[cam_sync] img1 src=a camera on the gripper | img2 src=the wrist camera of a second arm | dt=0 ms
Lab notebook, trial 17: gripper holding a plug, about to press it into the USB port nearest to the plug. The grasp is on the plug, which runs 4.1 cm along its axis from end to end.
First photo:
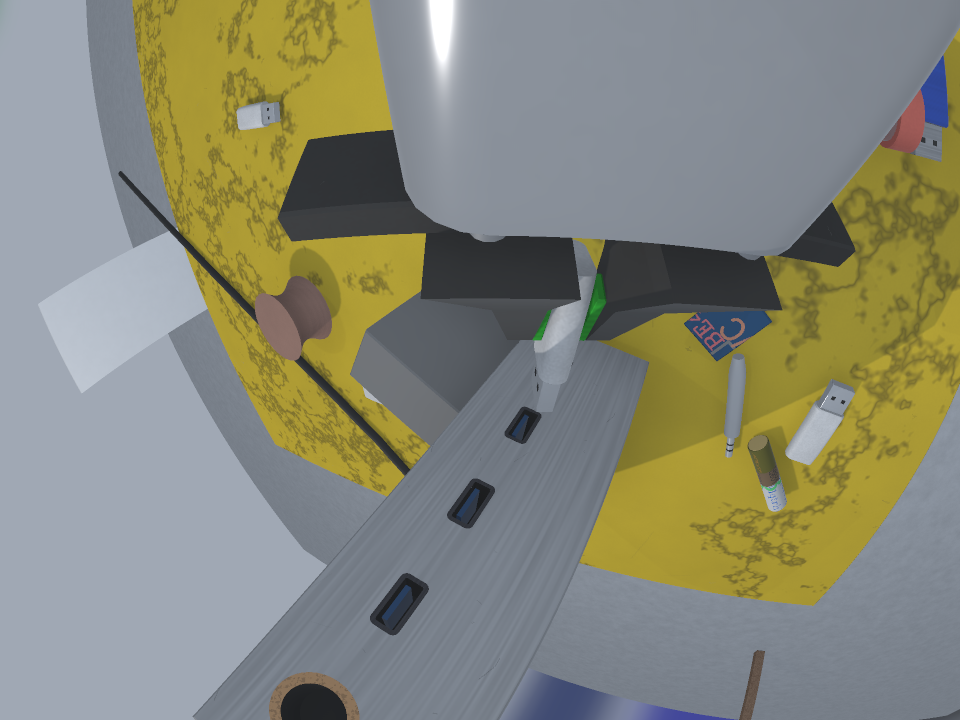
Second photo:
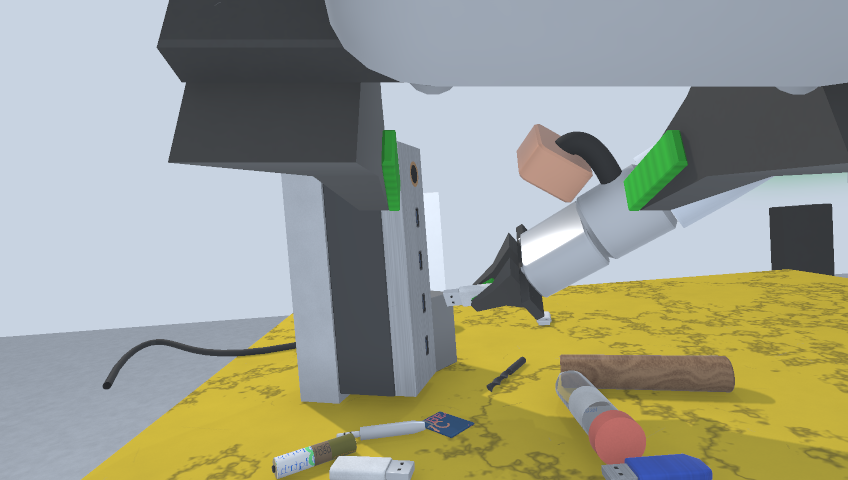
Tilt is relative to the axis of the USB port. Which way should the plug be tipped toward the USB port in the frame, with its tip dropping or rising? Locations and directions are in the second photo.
rising
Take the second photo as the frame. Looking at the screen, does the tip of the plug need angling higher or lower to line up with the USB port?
Higher
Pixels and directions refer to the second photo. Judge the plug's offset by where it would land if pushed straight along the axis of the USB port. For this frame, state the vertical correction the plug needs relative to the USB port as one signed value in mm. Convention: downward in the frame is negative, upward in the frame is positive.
-3.3 mm
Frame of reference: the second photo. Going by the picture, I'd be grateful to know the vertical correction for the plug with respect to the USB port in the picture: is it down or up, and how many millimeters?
Down, 3.3 mm
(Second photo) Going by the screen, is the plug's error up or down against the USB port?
The error is up on the screen.
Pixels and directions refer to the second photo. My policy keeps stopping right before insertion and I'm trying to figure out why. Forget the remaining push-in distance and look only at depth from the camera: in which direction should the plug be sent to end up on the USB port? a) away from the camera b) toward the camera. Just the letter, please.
a
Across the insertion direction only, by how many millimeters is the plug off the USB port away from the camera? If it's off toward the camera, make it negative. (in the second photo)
-4.3 mm
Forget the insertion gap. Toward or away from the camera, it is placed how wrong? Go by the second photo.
Too much toward the camera
